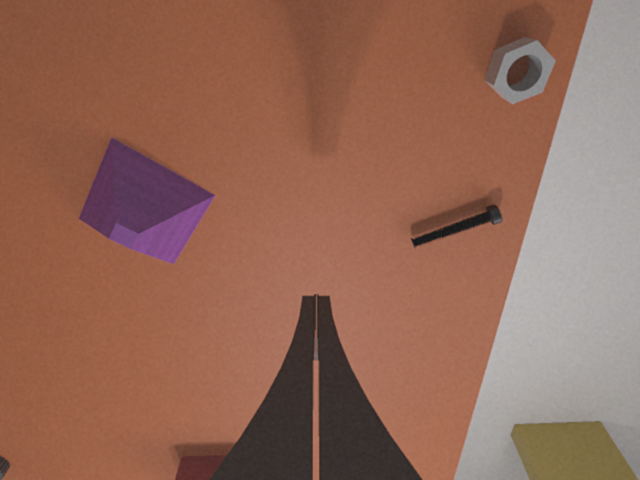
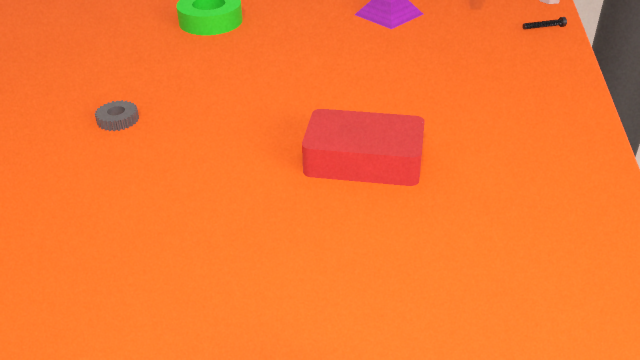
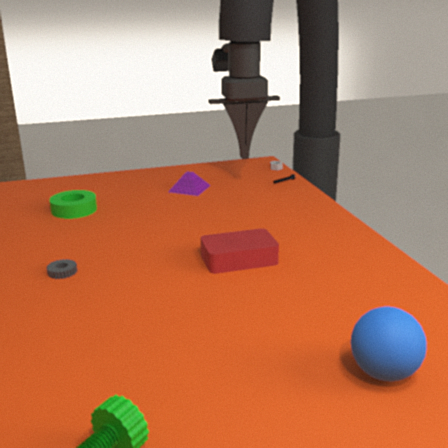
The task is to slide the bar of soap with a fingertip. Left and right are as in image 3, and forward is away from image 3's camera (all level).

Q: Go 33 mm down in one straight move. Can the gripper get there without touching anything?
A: Yes.
